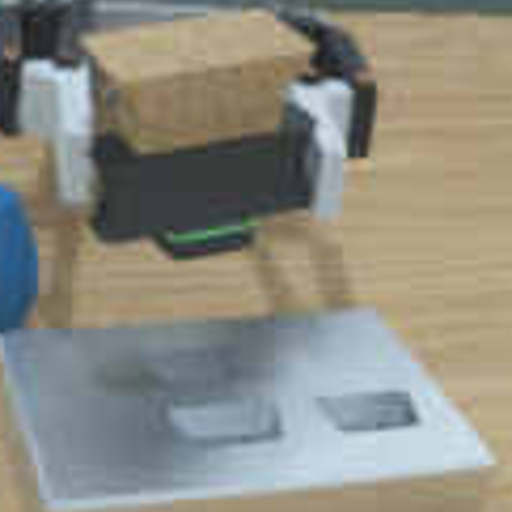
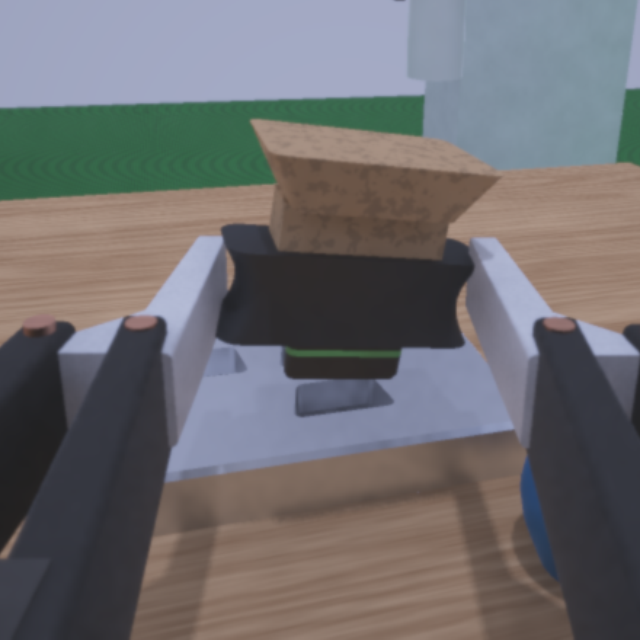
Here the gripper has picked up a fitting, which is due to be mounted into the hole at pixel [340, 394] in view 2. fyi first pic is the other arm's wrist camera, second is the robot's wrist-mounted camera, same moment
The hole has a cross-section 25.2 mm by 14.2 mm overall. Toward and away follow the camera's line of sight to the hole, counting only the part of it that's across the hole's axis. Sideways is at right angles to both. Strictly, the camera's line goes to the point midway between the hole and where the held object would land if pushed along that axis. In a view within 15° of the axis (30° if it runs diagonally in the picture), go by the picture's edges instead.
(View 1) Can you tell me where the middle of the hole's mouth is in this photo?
(197, 365)
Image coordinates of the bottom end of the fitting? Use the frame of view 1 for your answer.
(205, 242)
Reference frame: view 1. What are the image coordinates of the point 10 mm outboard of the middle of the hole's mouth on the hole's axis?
(202, 327)
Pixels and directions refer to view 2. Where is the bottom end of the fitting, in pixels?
(334, 363)
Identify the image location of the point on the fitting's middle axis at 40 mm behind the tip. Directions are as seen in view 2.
(364, 187)
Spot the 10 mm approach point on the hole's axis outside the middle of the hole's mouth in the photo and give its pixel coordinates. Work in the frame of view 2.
(340, 360)
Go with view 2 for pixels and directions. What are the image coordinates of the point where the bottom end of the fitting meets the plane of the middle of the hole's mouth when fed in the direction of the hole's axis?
(334, 445)
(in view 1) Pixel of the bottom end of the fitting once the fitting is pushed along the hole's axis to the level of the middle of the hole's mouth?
(195, 322)
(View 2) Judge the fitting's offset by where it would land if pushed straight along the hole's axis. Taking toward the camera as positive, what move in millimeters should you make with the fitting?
-19.8 mm
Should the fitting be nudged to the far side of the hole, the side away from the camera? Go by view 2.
Yes
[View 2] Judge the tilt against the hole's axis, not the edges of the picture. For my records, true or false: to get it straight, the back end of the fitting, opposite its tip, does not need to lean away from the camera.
True
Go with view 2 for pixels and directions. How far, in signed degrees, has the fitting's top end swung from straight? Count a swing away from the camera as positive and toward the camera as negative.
+2°
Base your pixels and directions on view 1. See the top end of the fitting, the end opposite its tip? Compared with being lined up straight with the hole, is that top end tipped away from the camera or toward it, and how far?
Toward the camera, 3 degrees.
